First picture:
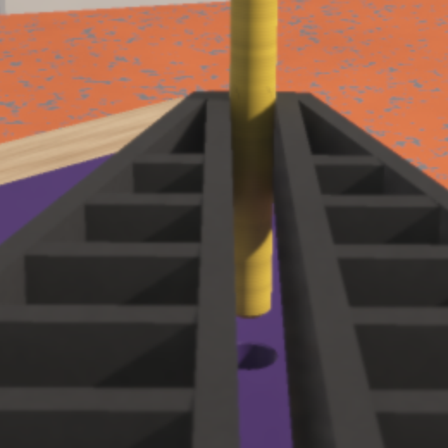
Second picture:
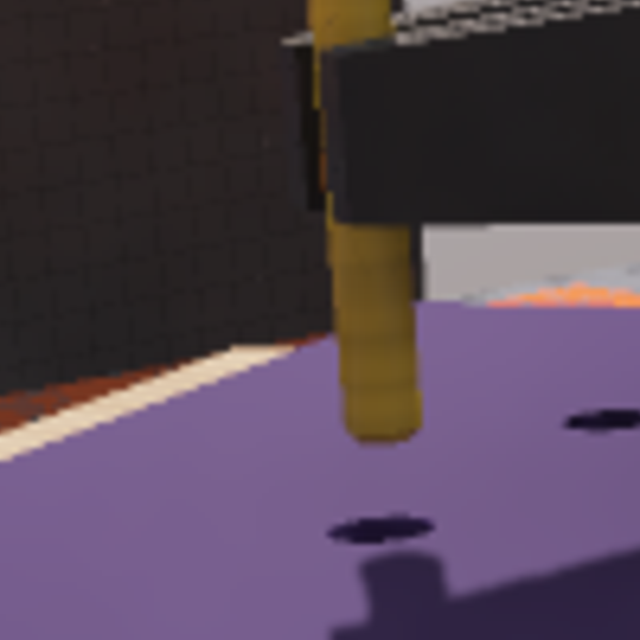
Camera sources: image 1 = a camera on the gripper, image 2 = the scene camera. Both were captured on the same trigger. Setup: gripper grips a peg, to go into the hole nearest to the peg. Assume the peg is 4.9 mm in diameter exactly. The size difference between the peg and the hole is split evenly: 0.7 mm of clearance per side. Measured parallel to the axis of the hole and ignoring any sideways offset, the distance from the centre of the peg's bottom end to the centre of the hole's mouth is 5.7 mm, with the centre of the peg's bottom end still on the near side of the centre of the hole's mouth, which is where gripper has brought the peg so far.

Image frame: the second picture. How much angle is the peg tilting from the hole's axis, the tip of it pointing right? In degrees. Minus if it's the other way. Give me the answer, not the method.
0

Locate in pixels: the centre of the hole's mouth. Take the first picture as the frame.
(247, 355)

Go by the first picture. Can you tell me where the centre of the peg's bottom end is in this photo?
(248, 312)

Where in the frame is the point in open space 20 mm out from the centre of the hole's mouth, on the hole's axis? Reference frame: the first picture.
(250, 190)

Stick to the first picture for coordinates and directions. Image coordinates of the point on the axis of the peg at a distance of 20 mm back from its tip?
(251, 142)

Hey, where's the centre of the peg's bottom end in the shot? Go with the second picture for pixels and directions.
(384, 439)

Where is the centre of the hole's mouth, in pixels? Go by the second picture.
(381, 529)

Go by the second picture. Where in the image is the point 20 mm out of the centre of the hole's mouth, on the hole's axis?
(357, 213)

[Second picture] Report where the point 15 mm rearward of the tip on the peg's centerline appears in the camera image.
(365, 200)

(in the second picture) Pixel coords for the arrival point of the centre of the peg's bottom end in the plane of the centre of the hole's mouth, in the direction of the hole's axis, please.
(391, 528)

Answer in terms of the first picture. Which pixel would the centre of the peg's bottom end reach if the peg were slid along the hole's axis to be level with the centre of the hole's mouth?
(247, 358)
